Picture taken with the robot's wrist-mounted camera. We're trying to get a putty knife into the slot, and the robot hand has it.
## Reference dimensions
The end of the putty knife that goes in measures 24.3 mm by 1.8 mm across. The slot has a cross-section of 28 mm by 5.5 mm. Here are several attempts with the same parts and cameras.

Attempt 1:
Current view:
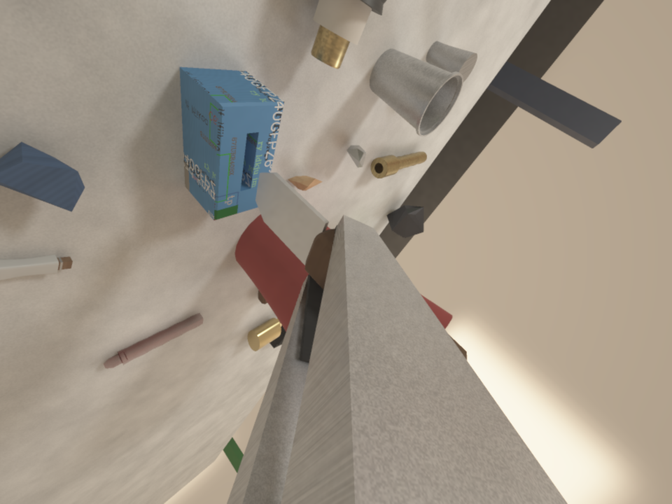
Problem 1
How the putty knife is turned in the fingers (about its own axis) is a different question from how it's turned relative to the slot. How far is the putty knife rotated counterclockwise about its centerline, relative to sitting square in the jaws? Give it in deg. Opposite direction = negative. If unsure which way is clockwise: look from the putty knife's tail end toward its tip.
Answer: +12
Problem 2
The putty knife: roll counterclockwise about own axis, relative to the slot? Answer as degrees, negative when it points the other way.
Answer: 0
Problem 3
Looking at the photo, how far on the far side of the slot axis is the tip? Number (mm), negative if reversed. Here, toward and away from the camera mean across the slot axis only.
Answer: -1.4
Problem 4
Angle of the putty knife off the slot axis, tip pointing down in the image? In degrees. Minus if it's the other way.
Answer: 0
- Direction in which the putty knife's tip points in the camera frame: [-0.67, -0.66, 0.33]

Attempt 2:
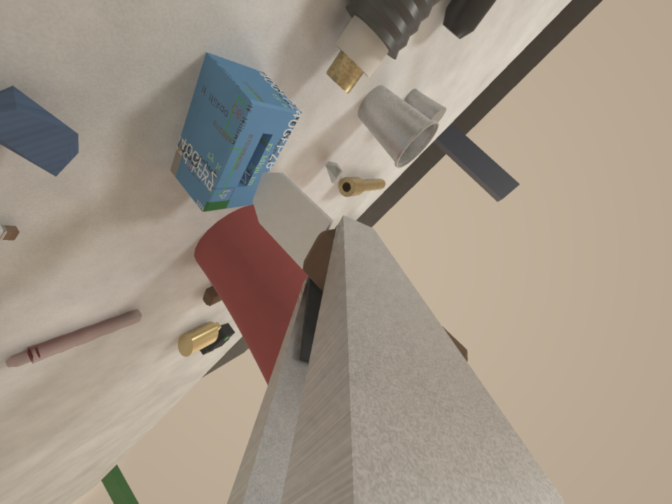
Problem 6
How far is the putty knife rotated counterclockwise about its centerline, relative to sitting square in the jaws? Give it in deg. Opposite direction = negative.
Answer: 0
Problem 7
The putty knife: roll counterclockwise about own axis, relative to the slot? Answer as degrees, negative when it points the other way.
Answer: +1
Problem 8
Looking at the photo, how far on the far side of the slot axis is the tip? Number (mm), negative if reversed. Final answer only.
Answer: -2.6
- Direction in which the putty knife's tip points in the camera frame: [-0.67, -0.66, 0.33]

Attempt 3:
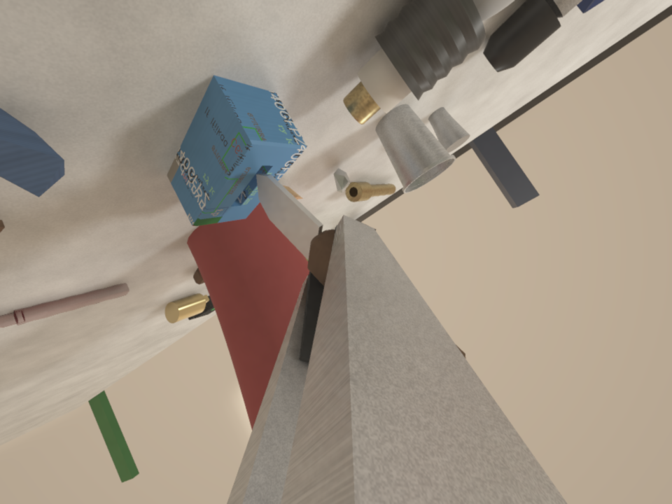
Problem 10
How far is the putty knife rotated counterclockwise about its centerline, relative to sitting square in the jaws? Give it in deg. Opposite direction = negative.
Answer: +26
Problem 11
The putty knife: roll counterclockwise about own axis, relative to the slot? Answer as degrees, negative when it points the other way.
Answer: +26
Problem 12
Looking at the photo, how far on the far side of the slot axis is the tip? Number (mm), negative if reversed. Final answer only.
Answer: -1.9
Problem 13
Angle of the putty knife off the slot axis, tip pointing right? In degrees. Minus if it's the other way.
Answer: -13
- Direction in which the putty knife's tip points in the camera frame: [-0.67, -0.66, 0.33]

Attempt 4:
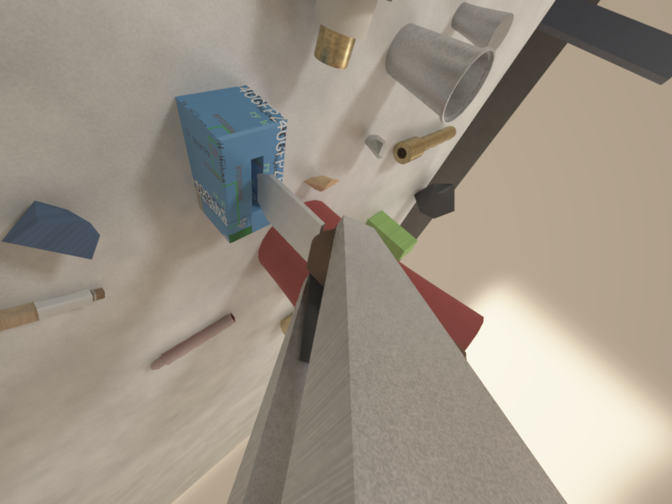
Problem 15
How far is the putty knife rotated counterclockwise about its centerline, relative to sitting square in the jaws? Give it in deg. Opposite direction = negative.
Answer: +21
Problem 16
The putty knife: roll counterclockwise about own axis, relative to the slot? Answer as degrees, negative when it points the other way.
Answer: 0
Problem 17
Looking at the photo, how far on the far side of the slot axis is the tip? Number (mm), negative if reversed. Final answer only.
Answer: 0.0
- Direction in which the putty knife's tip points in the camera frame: [-0.67, -0.66, 0.33]

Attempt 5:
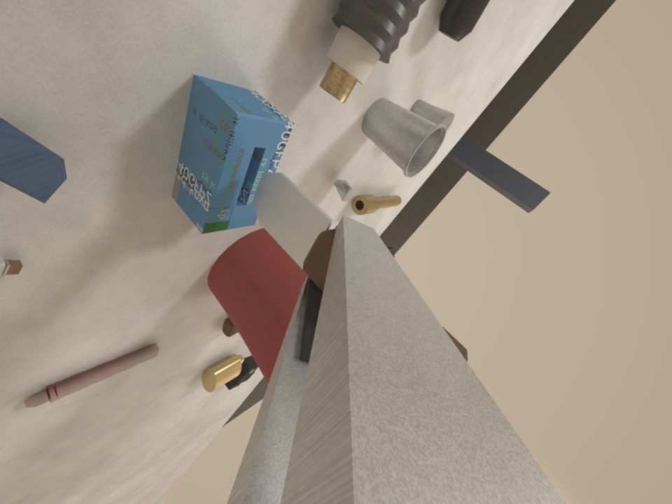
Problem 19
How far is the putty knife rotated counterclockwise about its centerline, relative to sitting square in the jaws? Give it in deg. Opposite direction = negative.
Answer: 0
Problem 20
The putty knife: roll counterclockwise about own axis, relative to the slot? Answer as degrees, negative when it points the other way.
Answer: 0
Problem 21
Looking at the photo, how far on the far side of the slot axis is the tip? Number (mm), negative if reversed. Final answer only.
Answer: 0.0
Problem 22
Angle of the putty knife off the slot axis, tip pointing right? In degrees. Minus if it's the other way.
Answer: 0
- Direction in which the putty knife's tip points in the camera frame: [-0.67, -0.66, 0.33]
